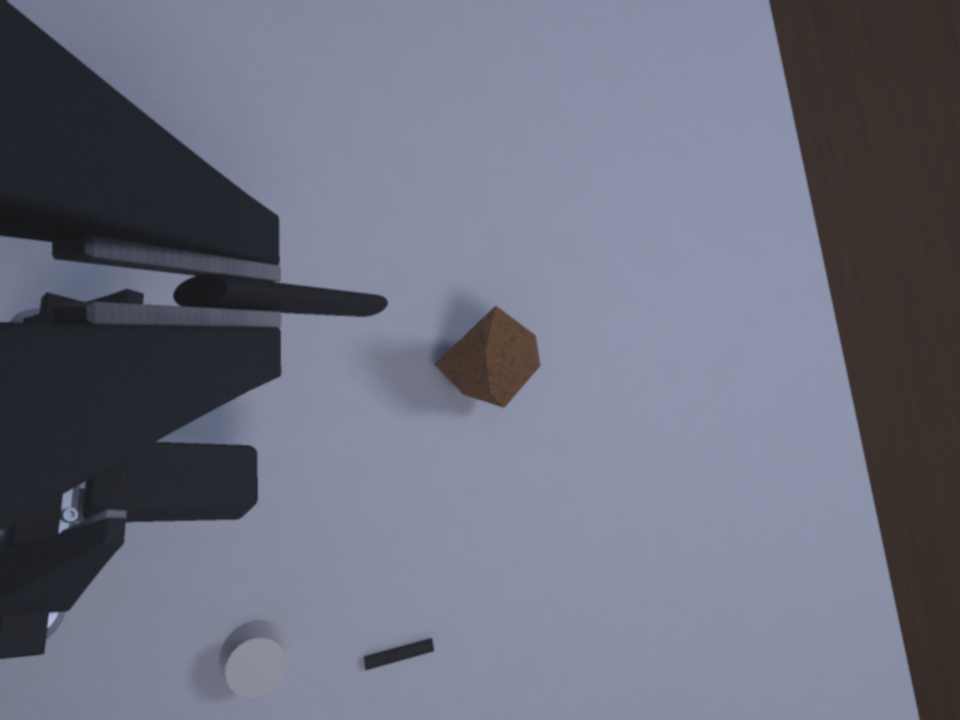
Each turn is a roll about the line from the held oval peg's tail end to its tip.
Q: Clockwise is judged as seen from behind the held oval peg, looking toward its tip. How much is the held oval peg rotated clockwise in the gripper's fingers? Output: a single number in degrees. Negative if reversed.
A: -8
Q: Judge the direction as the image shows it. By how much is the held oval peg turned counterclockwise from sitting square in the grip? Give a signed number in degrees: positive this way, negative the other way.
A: 8
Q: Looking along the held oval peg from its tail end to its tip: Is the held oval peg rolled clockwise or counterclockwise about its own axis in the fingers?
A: counterclockwise
